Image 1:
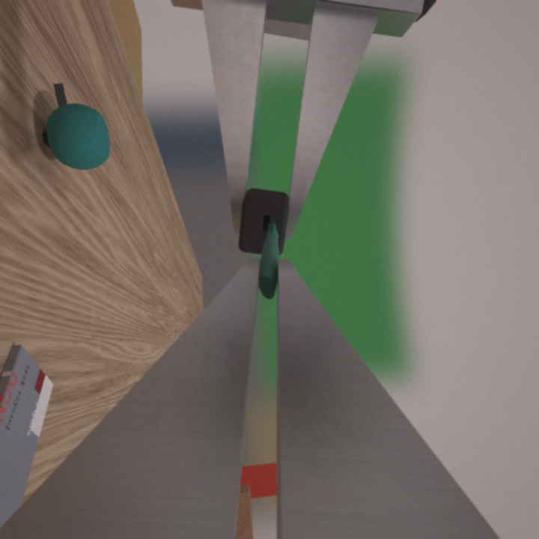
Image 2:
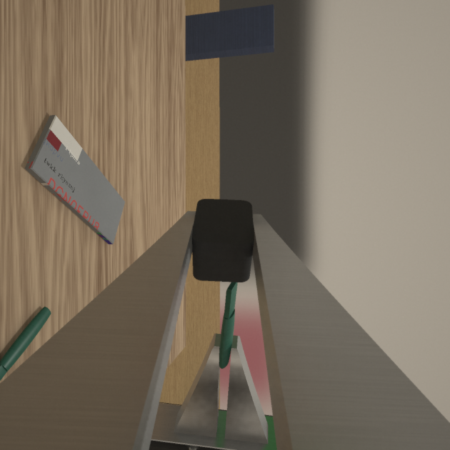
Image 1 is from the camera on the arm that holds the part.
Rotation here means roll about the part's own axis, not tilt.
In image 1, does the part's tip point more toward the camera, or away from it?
away
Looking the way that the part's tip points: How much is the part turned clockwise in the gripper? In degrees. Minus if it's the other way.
-20
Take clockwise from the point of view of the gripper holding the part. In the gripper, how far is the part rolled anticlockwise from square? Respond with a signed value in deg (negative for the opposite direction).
20
